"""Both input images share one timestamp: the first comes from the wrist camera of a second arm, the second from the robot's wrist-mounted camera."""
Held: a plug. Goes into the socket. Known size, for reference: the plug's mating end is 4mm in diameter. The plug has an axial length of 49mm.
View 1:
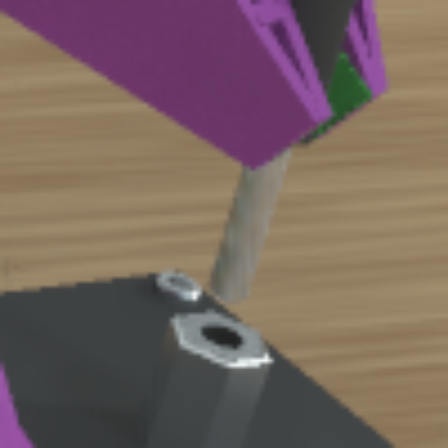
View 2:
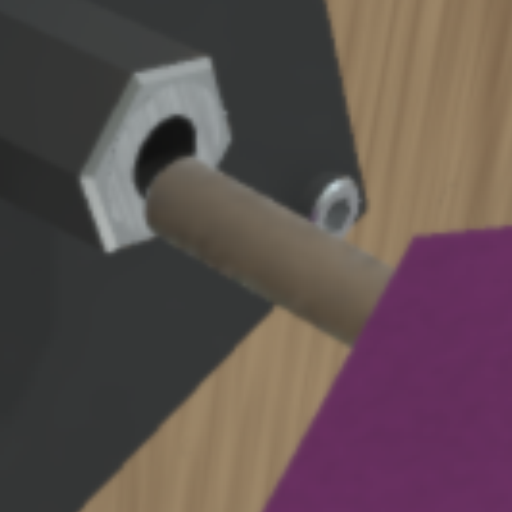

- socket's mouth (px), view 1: [222, 336]
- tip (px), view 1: [226, 295]
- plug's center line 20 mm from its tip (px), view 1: [281, 110]
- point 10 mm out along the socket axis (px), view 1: [253, 248]
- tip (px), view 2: [167, 191]
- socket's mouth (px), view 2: [164, 157]
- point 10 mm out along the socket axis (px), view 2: [328, 237]
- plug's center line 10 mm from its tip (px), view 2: [329, 283]
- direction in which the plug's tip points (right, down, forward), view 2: [-0.80, -0.44, 0.41]
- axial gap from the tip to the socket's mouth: 2.9 mm
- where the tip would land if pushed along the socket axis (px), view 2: [120, 168]
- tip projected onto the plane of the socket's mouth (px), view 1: [217, 320]

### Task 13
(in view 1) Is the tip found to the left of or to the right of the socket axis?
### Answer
left

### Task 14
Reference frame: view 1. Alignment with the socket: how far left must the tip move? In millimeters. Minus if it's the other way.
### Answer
-1.0

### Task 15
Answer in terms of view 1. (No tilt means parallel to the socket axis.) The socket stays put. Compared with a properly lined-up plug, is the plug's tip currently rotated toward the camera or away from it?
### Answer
The tip is rotated 2° toward the camera.

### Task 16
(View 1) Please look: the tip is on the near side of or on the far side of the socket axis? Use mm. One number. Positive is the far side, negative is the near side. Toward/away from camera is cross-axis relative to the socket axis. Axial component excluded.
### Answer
2.9

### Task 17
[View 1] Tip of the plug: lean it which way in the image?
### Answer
Left

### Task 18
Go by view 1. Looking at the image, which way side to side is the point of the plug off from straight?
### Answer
Right

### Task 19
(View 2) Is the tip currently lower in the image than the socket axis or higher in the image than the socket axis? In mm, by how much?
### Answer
1.4 mm lower

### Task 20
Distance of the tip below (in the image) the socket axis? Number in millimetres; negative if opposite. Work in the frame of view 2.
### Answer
1.4

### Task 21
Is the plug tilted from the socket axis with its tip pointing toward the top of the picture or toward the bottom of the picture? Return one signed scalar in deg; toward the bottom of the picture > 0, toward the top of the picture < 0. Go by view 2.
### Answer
-3

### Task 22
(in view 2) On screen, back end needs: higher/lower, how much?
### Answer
Higher, 3°
